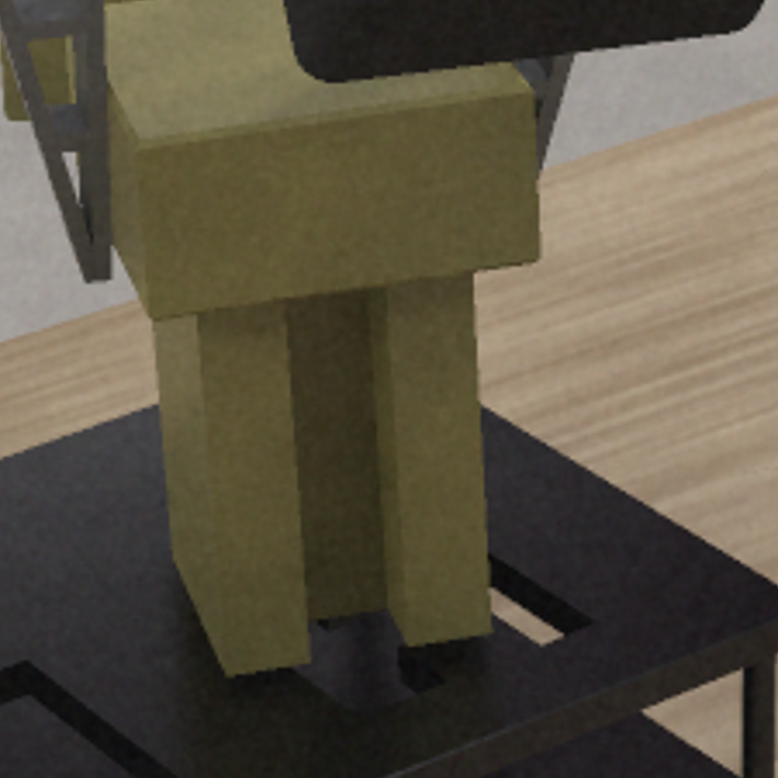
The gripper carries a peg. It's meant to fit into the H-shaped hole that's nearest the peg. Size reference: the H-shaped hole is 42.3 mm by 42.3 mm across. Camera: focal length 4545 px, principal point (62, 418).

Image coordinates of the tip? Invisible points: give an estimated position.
(328, 594)

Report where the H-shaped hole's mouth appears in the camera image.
(393, 609)

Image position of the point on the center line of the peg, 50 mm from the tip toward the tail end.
(306, 283)

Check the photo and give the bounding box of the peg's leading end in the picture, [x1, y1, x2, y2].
[178, 518, 484, 674]

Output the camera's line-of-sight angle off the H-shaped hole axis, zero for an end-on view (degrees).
60°

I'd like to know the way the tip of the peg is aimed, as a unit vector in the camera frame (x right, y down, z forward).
[0.09, 0.90, 0.43]

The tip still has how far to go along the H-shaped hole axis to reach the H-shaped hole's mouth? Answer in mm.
2 mm

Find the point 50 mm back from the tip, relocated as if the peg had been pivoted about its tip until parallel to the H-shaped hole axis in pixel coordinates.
(317, 289)

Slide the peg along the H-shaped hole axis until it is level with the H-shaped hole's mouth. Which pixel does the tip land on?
(329, 603)

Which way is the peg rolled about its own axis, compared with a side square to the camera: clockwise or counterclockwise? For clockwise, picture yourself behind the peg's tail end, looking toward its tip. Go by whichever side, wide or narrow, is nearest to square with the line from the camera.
Counterclockwise

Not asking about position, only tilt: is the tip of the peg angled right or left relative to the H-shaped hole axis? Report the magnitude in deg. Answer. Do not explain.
Right, 2°

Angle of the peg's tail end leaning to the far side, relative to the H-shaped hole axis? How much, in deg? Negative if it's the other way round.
3

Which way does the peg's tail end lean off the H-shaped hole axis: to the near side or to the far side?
Far side

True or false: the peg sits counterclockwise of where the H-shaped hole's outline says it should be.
False.

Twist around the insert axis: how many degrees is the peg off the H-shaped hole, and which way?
22°, clockwise

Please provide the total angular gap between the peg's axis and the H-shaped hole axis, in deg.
3°
